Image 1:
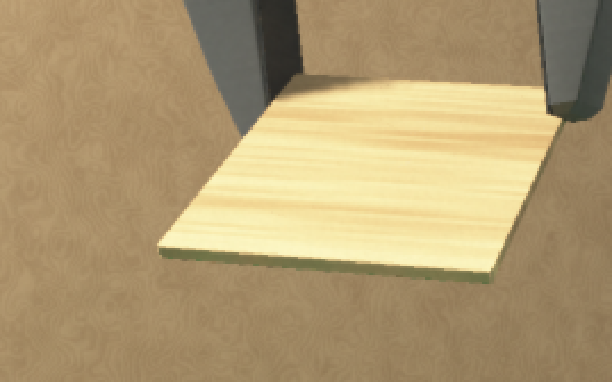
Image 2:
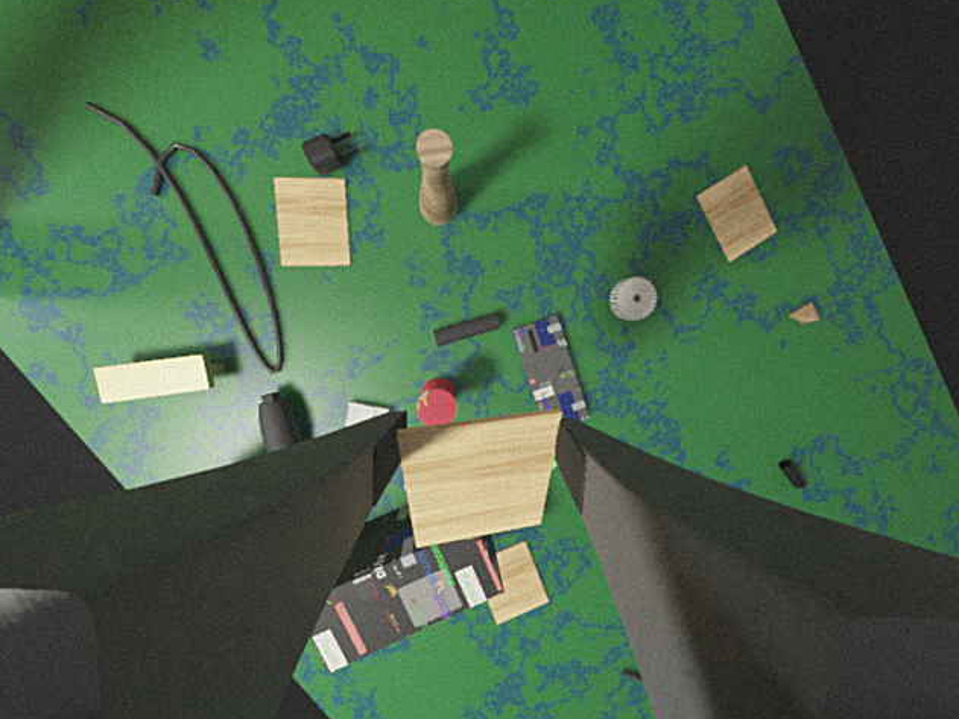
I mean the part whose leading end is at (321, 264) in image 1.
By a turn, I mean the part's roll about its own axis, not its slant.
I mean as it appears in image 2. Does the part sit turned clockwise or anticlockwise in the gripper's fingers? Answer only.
Anticlockwise
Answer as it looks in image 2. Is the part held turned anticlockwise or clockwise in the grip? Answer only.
Anticlockwise
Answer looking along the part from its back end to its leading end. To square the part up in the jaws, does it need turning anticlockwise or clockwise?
Clockwise
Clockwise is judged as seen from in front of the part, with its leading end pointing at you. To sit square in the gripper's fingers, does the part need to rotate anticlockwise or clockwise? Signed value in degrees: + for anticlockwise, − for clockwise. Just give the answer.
13
